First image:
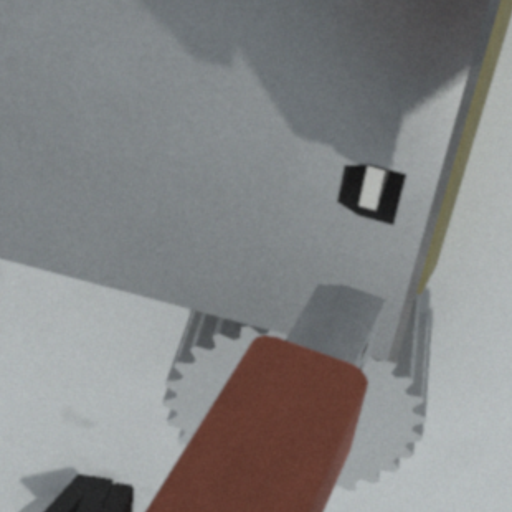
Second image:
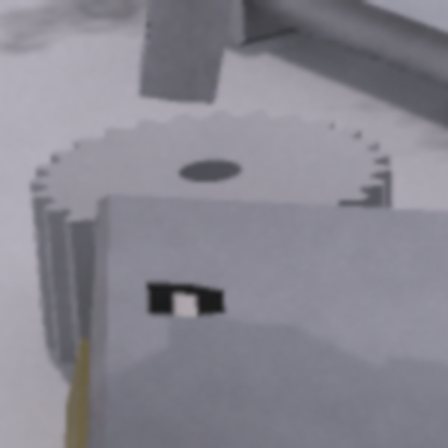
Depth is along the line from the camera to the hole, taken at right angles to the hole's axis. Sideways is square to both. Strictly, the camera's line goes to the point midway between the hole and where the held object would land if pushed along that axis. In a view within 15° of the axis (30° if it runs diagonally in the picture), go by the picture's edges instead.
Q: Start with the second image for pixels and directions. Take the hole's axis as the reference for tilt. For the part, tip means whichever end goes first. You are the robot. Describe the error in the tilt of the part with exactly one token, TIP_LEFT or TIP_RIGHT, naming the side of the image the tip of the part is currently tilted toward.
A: TIP_LEFT
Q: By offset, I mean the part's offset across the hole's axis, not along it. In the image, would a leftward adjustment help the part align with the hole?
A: No
